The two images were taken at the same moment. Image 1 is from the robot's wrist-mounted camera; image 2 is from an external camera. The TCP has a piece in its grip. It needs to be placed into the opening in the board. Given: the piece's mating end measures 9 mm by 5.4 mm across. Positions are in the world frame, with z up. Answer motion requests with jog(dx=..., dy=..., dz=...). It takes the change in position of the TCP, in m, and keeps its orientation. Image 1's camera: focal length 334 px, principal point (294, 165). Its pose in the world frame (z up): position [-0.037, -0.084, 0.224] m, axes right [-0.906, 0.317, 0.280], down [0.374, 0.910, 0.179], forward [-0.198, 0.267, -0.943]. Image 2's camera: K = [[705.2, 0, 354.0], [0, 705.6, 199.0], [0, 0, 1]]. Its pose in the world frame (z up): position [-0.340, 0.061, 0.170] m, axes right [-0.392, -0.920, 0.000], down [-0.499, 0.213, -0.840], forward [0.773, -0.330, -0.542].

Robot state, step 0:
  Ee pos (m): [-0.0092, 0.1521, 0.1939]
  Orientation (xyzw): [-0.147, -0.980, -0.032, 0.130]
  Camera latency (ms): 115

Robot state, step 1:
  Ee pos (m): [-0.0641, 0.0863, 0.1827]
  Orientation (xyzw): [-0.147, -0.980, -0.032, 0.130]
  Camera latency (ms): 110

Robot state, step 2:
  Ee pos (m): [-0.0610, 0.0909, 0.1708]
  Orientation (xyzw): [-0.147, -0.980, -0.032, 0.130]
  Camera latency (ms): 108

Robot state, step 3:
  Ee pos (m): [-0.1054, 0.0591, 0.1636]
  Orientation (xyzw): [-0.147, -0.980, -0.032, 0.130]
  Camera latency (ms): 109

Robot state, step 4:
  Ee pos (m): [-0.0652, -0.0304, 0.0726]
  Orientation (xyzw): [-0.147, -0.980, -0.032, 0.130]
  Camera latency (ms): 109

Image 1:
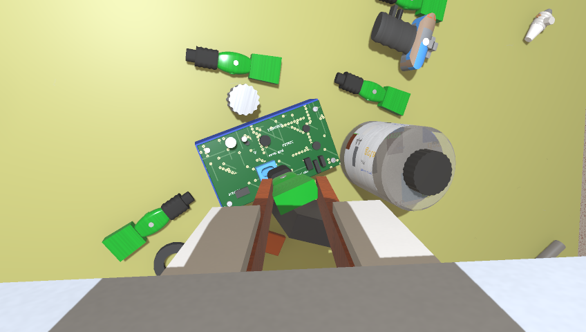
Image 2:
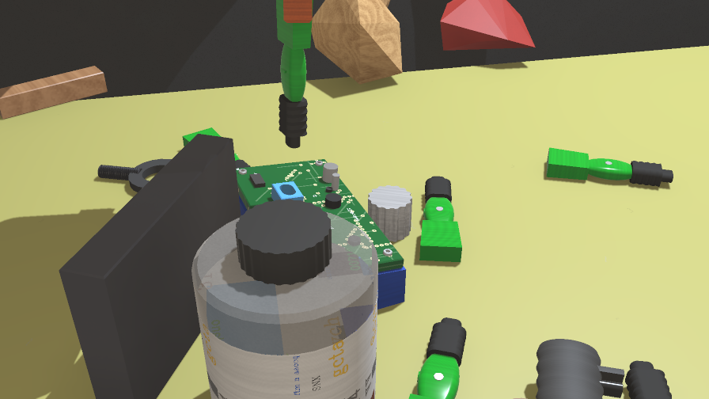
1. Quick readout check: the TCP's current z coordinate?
0.0726 m
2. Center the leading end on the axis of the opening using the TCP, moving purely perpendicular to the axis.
jog(dx=0.0022, dy=0.0004, dz=0.0000)
